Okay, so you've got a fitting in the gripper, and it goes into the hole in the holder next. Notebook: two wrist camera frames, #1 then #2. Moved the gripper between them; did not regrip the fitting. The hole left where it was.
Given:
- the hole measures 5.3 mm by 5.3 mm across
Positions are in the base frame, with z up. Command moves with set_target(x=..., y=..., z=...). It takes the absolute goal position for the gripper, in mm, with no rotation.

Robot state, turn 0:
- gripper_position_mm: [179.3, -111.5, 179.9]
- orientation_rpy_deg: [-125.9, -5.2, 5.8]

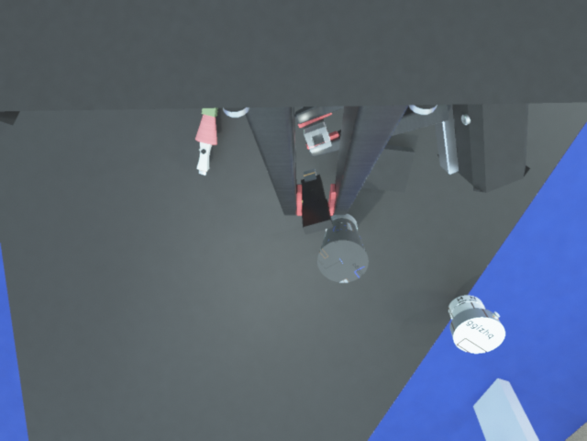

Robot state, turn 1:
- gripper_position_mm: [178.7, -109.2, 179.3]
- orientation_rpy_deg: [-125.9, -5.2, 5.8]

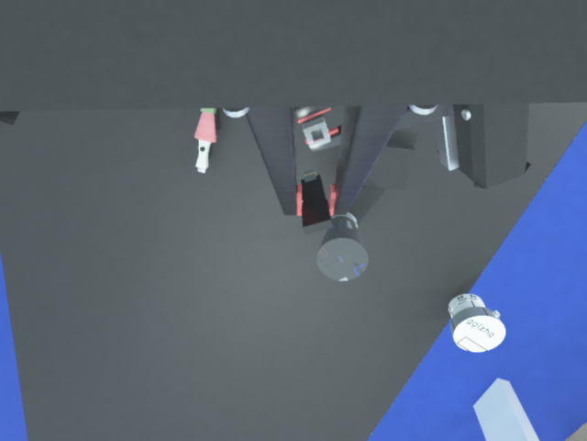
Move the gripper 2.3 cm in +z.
set_target(x=178.7, y=-109.2, z=202.3)
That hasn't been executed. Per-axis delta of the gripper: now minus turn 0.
[-0.6, 2.3, -0.6]
